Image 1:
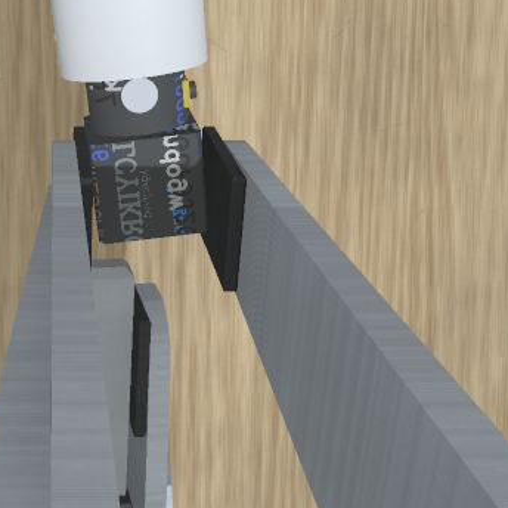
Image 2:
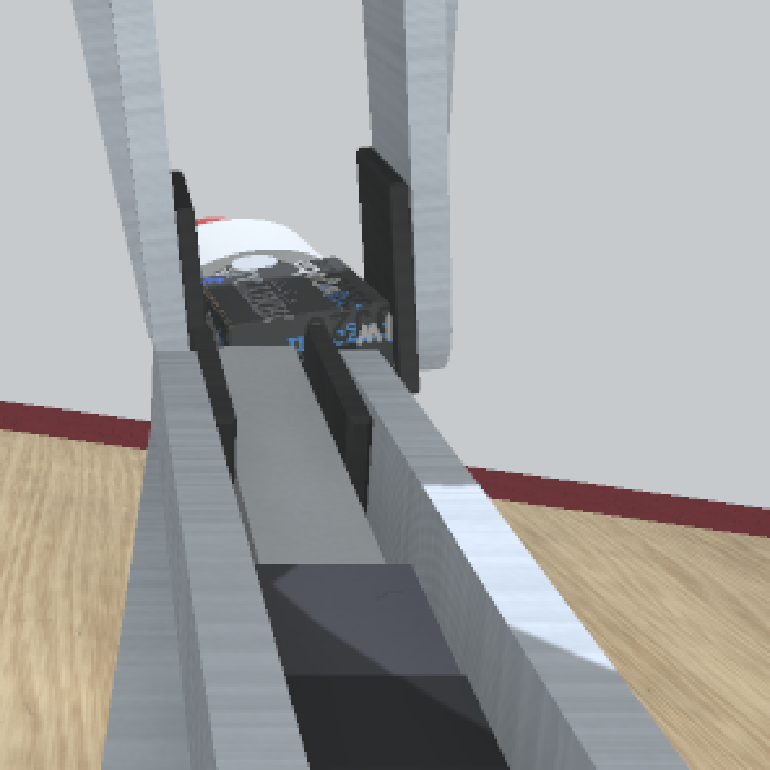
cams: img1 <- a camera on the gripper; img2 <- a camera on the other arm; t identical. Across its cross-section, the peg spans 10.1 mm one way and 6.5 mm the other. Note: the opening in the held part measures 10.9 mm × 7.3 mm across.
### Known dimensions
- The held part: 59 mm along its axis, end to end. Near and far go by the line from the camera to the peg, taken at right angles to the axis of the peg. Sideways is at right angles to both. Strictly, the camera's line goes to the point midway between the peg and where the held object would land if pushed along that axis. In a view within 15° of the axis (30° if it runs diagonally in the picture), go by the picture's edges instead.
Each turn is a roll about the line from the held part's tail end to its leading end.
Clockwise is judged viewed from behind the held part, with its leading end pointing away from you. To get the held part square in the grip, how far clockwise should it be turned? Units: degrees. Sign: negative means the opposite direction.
0
